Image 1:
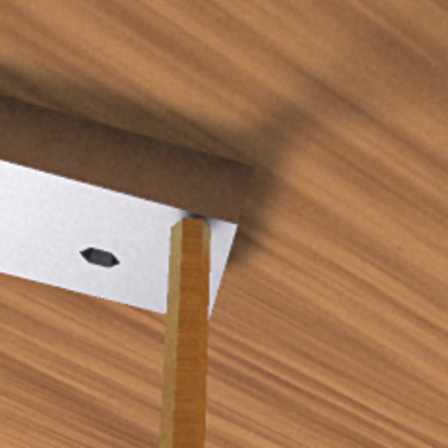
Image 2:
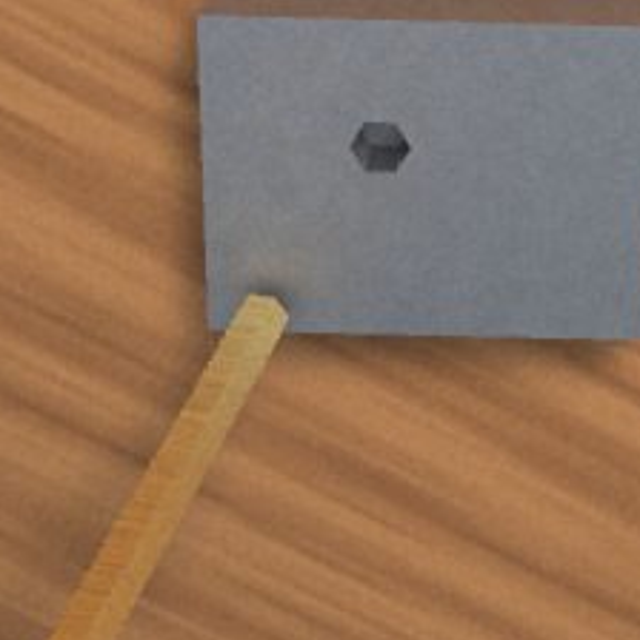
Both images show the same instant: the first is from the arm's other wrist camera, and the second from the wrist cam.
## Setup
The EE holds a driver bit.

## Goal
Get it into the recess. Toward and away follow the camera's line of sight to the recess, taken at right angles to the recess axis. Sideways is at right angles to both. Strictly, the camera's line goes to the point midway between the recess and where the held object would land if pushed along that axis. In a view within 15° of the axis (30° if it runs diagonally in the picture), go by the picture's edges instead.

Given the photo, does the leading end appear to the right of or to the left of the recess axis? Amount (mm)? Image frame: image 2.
5.4 mm left
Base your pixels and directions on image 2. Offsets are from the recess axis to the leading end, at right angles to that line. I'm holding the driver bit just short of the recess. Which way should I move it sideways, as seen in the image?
Right.
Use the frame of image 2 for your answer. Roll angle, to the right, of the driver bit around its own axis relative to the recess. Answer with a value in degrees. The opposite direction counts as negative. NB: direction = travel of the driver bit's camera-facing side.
-1
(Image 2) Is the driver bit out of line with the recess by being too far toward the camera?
No
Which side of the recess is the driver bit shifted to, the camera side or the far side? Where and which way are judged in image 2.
The far side, 15.4 mm.
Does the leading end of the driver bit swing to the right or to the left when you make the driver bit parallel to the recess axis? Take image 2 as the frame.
Left
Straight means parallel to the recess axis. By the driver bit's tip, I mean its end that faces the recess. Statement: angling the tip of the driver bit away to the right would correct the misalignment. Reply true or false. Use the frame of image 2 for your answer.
false
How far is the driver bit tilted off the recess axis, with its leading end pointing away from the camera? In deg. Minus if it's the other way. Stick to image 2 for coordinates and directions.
-13
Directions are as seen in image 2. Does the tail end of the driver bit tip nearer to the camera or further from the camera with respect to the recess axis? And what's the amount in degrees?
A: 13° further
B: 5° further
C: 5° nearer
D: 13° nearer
A
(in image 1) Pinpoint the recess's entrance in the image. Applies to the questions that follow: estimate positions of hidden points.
(99, 257)
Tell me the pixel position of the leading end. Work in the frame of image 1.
(191, 227)
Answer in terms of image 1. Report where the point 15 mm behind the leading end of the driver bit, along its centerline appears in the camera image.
(186, 348)
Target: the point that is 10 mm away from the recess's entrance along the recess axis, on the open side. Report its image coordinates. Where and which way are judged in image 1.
(70, 338)
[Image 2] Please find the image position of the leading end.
(264, 312)
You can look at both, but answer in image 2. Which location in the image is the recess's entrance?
(380, 147)
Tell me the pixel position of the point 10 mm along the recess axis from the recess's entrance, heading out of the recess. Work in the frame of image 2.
(368, 204)
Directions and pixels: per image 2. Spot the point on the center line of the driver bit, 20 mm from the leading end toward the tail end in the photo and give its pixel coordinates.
(166, 489)
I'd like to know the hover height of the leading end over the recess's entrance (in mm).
0.6
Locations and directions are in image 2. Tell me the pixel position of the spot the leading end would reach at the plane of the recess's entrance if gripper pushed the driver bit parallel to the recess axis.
(265, 308)
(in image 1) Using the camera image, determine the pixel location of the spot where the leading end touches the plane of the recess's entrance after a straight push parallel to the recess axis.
(192, 222)
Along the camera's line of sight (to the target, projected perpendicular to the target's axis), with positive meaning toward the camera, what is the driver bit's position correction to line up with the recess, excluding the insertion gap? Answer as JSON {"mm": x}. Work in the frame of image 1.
{"mm": -14.2}
